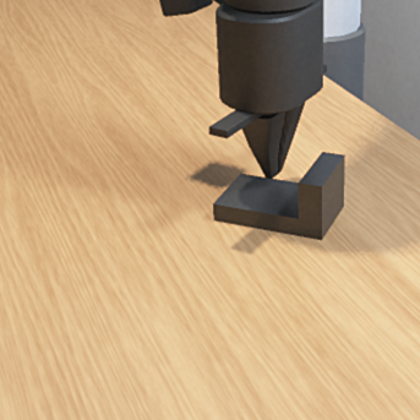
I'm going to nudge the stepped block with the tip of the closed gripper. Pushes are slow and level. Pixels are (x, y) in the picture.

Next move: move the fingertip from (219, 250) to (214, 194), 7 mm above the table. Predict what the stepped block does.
It slides, and turns clockwise by about 25° (seen from above).
